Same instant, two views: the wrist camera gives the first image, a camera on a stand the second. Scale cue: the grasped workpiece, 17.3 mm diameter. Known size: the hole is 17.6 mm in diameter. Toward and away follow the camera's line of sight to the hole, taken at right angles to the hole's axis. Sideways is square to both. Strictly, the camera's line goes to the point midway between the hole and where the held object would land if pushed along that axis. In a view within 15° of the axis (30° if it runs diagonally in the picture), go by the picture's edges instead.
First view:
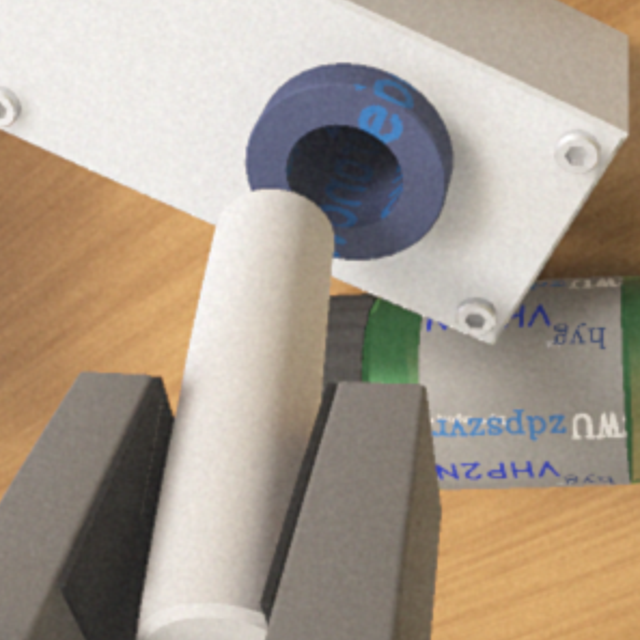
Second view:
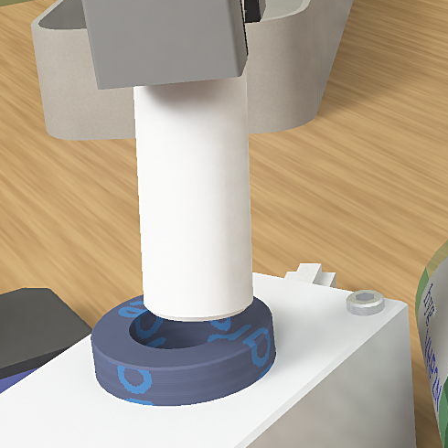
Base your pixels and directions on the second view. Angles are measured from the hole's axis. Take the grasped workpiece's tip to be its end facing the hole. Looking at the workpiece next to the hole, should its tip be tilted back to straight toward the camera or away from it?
Its tip should be tilted back away from the camera.

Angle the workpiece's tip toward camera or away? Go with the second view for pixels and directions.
away

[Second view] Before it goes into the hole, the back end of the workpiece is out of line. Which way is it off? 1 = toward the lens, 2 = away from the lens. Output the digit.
2

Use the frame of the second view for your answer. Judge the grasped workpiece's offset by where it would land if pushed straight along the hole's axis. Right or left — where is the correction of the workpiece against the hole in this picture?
Left

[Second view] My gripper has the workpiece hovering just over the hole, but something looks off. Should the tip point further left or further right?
Further right.

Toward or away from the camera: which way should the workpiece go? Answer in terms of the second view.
Away from the camera

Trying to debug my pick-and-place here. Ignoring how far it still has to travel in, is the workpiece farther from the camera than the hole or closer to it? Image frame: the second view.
Closer
